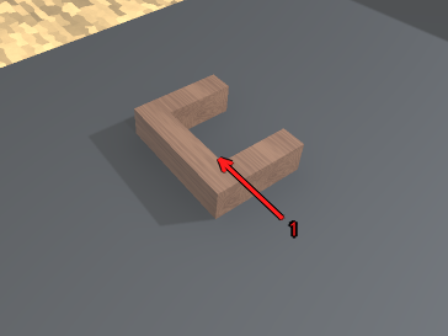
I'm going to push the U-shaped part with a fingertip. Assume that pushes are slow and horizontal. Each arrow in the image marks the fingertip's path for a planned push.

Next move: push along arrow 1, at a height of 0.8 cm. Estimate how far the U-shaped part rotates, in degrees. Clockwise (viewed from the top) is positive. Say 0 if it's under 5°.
0
